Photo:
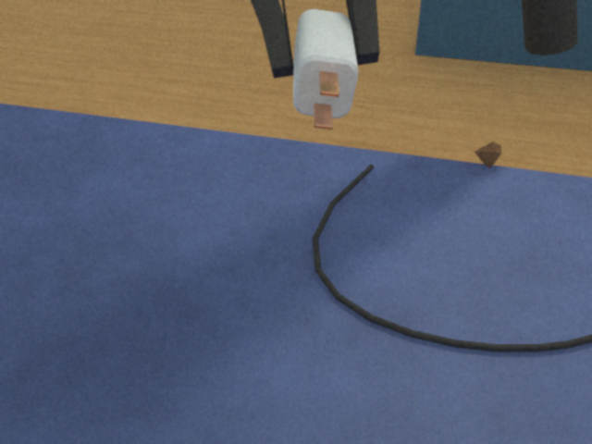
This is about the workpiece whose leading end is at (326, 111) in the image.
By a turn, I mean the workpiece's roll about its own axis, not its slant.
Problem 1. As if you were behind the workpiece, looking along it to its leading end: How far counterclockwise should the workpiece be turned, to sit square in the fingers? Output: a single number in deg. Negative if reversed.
-16

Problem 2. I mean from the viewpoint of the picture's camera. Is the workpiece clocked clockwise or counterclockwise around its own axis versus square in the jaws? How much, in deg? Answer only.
Clockwise, 16°
